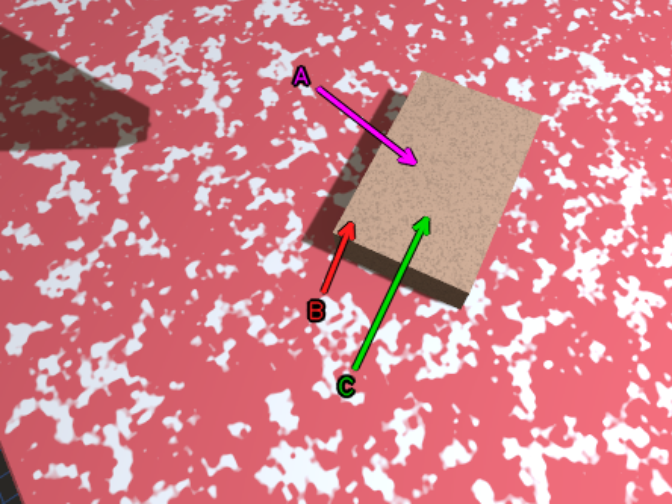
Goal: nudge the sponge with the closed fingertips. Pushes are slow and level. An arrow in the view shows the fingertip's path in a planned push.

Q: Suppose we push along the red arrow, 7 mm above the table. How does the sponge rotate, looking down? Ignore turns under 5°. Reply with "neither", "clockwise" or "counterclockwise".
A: clockwise
